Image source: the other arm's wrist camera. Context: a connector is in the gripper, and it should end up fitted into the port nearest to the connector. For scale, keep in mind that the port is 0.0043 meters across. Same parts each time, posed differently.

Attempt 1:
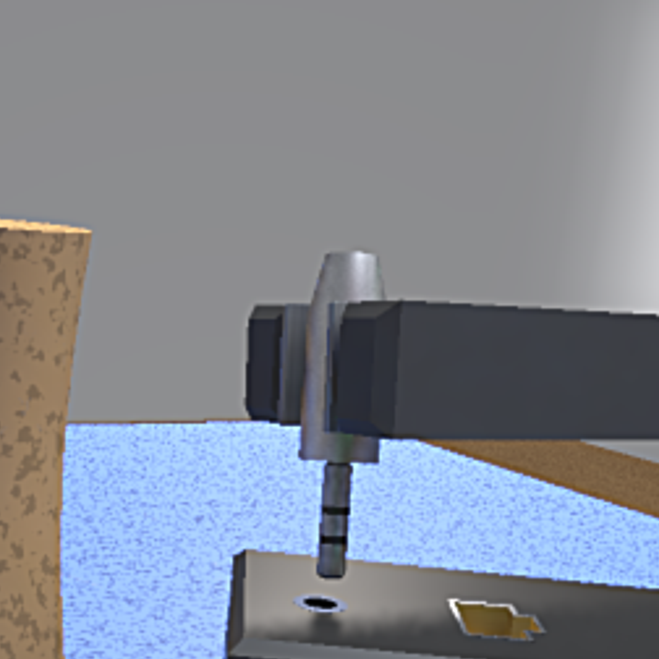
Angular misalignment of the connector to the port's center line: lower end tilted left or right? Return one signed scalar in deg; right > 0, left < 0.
3

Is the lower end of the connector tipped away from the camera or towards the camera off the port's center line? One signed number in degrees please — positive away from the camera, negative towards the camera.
-10
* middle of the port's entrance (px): [320, 603]
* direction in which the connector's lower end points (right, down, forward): [-0.06, 0.99, 0.12]

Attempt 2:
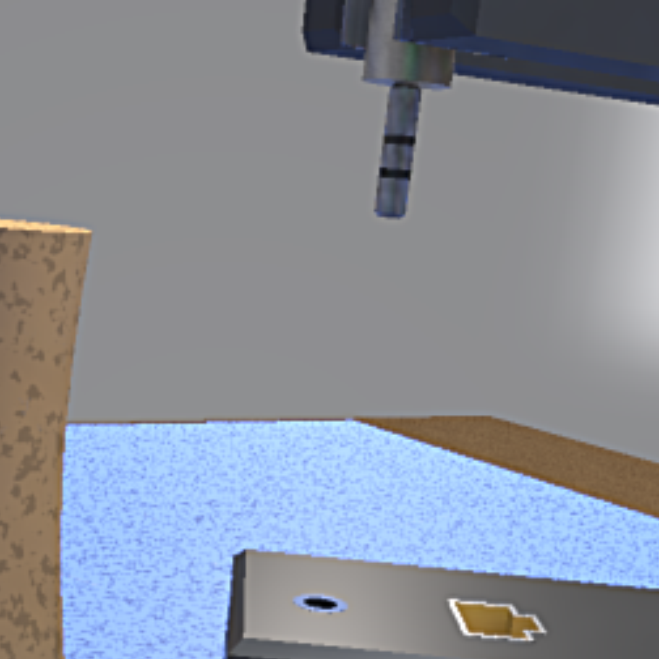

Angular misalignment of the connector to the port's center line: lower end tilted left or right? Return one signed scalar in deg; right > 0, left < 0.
0

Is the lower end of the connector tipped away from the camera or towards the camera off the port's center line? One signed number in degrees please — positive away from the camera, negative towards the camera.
0
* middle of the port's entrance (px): [320, 603]
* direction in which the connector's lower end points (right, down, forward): [-0.09, 0.95, 0.29]

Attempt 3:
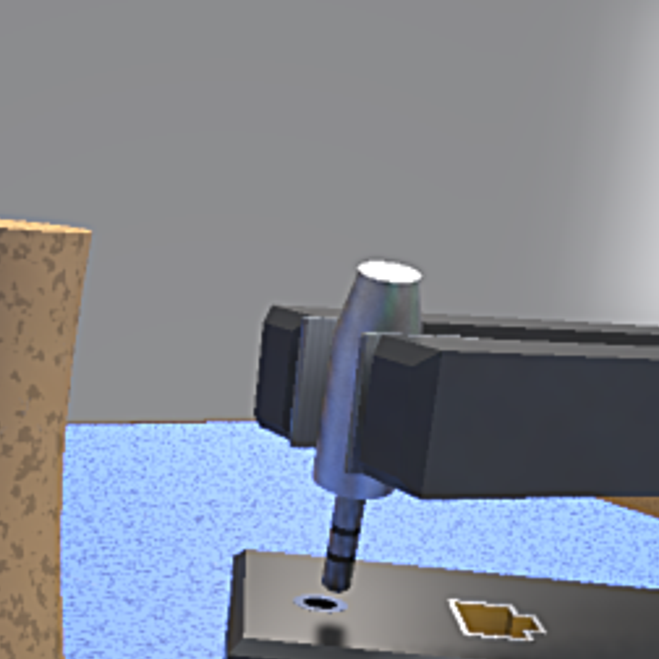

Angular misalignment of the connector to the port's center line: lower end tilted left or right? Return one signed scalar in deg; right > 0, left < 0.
-2

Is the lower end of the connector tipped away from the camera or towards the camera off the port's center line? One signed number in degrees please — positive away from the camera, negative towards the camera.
12
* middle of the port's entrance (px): [320, 603]
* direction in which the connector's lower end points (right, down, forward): [-0.10, 0.87, 0.49]
